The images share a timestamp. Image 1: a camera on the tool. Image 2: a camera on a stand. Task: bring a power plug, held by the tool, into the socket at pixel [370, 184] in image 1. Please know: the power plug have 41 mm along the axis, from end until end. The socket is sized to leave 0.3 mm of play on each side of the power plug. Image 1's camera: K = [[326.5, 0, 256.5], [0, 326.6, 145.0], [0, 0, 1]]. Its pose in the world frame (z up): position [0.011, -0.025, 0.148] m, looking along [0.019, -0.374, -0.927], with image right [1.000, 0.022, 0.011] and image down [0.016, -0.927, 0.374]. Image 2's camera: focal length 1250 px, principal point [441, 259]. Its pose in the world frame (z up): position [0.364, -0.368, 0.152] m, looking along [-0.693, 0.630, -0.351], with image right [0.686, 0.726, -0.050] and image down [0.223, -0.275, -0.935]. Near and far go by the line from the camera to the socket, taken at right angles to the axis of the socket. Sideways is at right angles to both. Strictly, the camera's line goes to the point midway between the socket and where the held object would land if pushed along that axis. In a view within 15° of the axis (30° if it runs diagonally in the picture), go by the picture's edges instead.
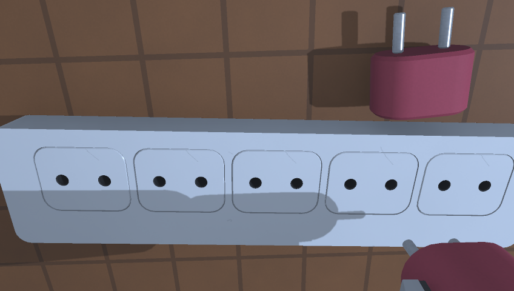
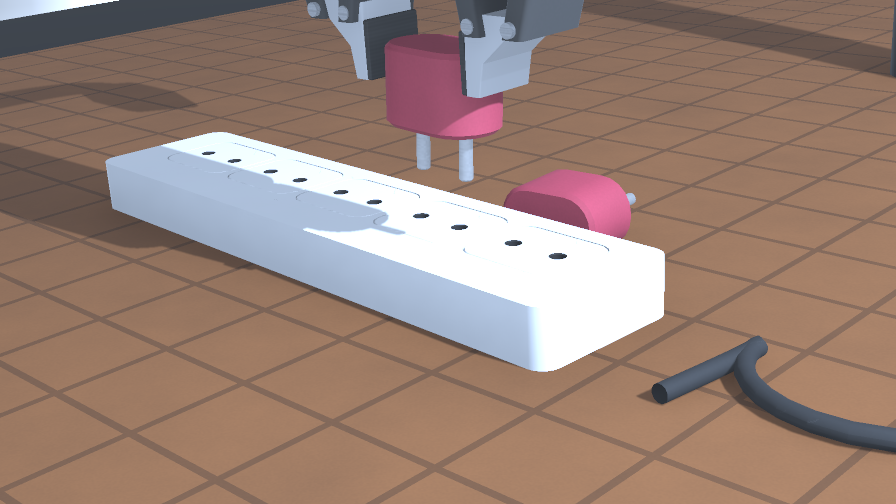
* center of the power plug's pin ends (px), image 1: [429, 242]
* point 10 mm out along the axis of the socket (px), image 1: [378, 195]
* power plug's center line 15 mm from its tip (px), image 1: [451, 268]
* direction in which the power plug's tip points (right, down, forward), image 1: [-0.04, -0.35, 0.94]
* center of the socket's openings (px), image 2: [439, 221]
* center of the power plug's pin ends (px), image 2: [444, 174]
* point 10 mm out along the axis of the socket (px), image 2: [438, 193]
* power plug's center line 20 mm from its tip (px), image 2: [443, 112]
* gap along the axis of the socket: 23.5 mm
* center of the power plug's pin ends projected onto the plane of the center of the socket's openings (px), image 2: [448, 244]
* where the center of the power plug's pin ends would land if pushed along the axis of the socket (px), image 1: [405, 210]
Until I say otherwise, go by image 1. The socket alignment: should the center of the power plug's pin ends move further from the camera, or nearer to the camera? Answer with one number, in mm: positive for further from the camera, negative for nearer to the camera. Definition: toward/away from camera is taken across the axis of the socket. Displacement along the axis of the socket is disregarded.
-22.6
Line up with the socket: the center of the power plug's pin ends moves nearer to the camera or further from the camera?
nearer
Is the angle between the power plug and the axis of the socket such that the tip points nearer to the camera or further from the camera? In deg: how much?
0 degrees
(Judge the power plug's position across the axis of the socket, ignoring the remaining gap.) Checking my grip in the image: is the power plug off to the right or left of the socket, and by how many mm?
Right, 5.6 mm
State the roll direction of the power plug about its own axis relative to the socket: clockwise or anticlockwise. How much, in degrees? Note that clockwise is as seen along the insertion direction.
1 degree anticlockwise
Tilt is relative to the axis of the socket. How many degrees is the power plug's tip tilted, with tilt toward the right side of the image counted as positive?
-2°
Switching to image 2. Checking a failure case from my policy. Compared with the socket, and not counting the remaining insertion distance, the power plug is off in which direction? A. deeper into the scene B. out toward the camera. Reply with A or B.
B
